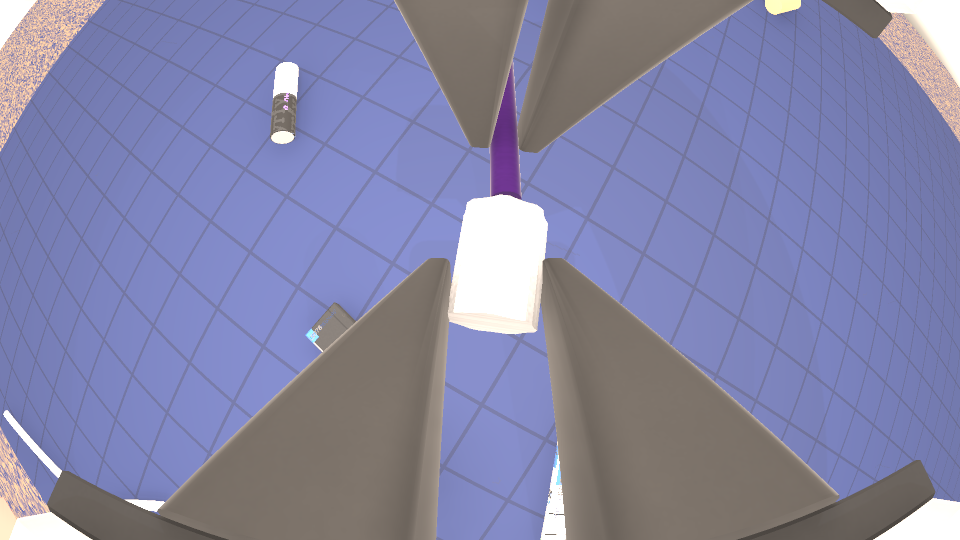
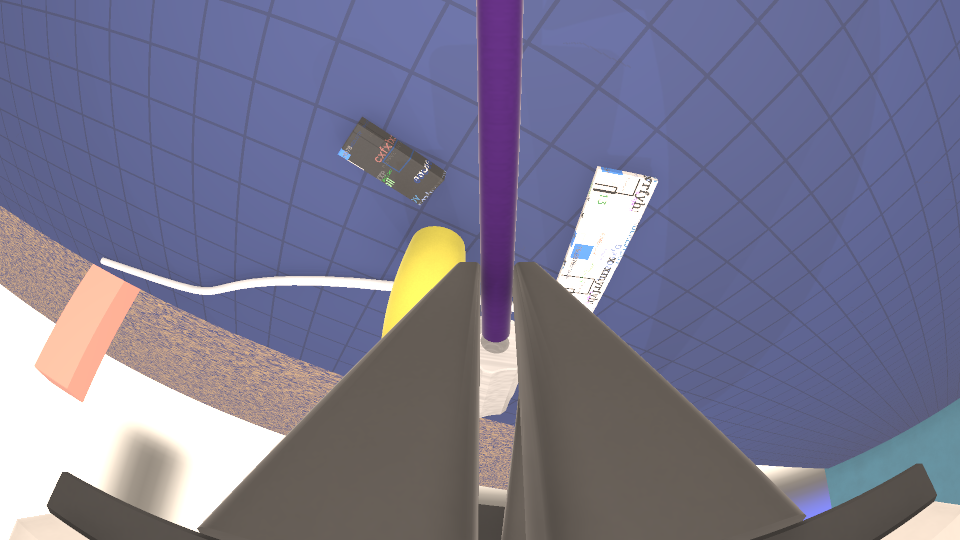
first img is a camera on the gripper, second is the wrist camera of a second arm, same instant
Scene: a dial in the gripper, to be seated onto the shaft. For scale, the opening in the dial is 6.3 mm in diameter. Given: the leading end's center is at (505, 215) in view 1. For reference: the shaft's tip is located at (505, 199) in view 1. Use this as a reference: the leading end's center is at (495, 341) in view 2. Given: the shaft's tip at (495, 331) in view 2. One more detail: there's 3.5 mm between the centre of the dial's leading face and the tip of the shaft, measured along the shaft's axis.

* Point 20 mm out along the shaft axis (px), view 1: (508, 301)
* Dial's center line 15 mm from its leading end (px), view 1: (495, 292)
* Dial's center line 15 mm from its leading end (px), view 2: (485, 378)
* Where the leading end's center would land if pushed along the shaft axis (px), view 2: (495, 331)
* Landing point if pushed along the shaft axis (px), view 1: (505, 199)
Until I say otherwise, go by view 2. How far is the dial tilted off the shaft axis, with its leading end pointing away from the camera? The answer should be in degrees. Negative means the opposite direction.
-1
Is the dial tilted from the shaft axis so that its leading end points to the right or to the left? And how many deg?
Right, 8°
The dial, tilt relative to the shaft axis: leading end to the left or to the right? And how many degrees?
Right, 8°
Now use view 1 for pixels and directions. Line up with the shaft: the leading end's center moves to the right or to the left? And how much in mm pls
Right, 0.1 mm
